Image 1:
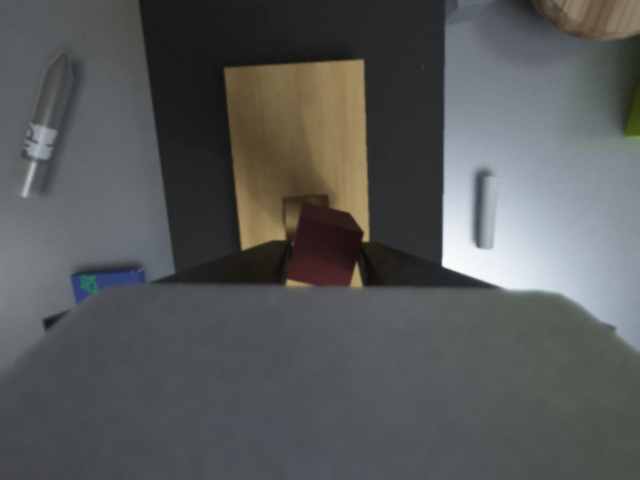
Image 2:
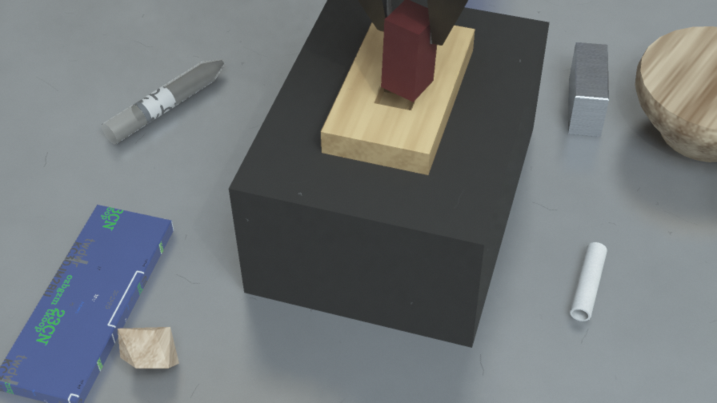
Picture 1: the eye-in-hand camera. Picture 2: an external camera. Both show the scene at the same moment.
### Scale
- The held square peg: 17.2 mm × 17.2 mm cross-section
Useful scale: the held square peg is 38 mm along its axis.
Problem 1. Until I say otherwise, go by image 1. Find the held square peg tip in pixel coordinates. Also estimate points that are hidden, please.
[320, 230]
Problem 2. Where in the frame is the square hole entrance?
[306, 219]
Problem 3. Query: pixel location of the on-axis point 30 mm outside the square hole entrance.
[302, 234]
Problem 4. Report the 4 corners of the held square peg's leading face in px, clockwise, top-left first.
[302, 201], [349, 212], [337, 257], [291, 247]
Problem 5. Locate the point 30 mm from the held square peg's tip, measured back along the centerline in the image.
[323, 249]
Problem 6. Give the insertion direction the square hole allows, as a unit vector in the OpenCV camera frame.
[0.01, -0.20, 0.98]
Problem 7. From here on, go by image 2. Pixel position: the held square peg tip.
[407, 83]
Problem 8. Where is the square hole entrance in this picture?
[397, 93]
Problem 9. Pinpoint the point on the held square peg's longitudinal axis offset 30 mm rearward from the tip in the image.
[411, 32]
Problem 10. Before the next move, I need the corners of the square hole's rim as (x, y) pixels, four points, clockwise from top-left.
[384, 77], [420, 84], [410, 109], [373, 102]
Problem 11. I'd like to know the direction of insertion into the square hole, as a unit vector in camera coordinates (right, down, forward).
[0.01, 0.67, 0.74]
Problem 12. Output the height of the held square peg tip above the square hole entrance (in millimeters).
9.6 mm
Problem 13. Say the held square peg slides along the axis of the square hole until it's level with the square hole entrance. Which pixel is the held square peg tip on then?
[406, 99]
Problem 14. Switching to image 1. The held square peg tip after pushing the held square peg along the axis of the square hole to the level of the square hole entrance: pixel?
[320, 225]
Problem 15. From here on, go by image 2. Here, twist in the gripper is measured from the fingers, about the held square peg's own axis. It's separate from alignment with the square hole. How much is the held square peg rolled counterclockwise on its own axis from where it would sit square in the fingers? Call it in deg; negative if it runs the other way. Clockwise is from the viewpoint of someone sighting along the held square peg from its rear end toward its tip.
-13
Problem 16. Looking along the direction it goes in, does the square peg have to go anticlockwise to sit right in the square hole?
Yes
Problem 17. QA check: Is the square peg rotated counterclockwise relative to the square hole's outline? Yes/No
No
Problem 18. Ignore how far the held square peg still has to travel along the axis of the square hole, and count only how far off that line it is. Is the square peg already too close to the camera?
Yes
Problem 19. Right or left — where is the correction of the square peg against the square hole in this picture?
Left
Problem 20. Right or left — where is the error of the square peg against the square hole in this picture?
Right
